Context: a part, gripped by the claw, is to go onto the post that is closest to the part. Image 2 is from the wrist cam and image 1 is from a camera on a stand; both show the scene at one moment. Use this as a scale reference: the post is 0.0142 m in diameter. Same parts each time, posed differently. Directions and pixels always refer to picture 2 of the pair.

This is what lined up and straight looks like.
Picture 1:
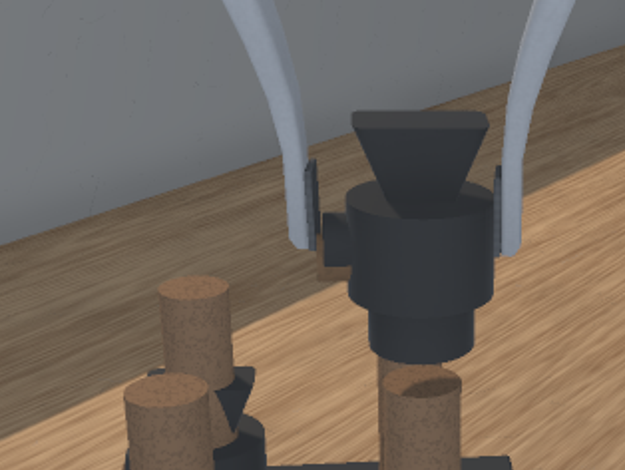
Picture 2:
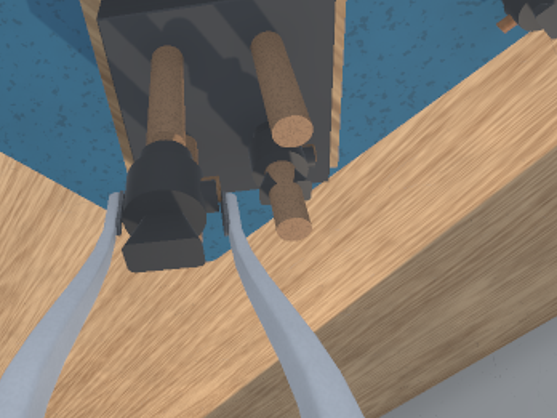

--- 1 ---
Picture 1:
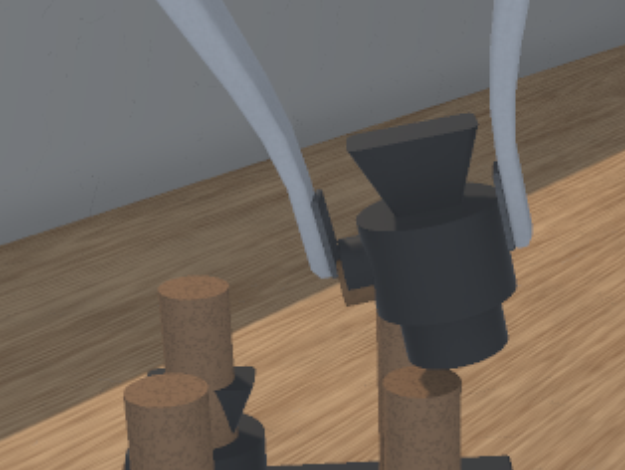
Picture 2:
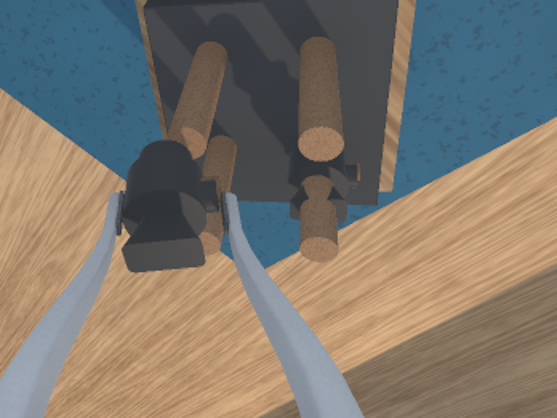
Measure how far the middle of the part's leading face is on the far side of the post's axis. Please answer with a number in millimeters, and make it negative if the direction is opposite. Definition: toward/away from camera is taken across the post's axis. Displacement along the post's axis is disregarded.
6.0
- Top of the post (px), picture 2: (186, 143)
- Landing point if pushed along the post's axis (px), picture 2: (168, 151)
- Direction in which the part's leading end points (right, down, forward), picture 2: [0.01, -0.61, 0.80]
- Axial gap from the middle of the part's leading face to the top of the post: 4.8 mm

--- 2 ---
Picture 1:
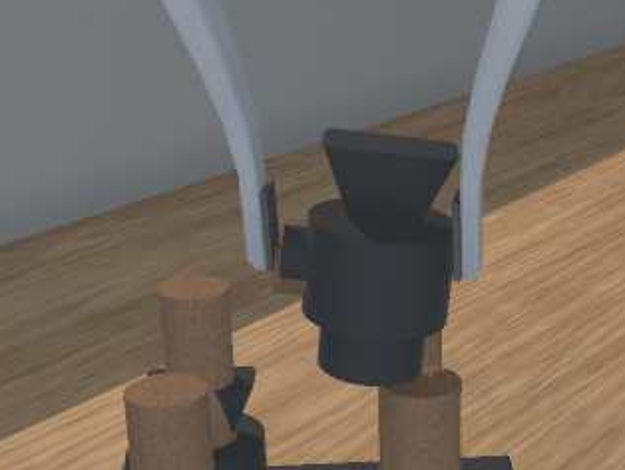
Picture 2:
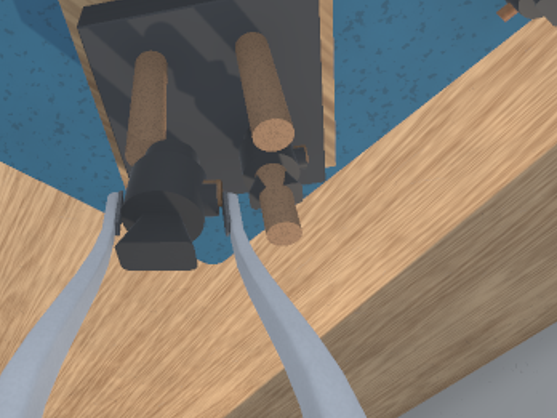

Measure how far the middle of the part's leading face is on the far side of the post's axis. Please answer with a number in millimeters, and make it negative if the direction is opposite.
-1.0
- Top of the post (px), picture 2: (145, 155)
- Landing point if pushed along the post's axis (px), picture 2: (171, 154)
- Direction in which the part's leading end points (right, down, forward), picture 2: [0.11, -0.62, 0.78]
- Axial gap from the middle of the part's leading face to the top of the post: 2.9 mm

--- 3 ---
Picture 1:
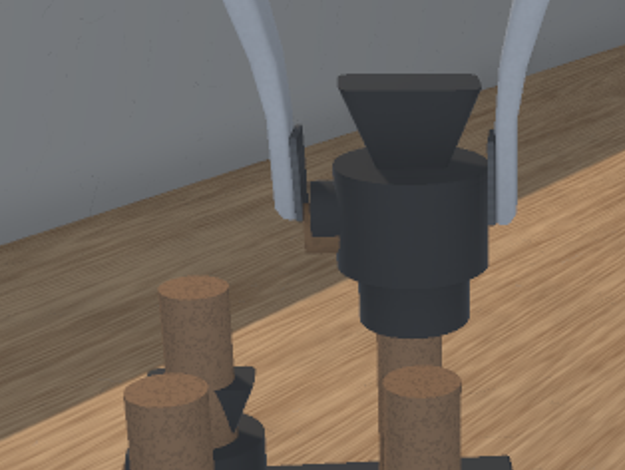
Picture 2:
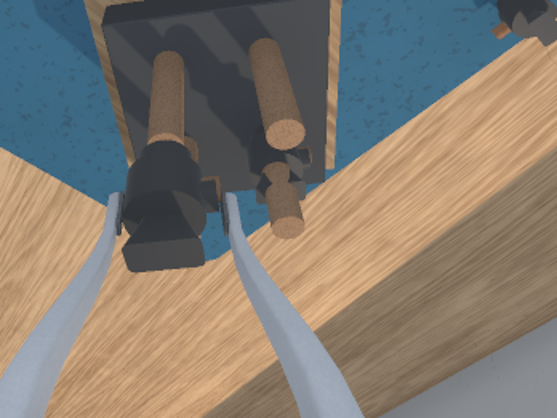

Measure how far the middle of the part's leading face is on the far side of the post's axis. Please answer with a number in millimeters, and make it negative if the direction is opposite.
-6.9
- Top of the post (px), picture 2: (165, 148)
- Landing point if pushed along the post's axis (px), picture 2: (166, 133)
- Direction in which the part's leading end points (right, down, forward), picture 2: [0.01, -0.61, 0.80]
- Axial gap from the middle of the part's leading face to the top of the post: 15.1 mm
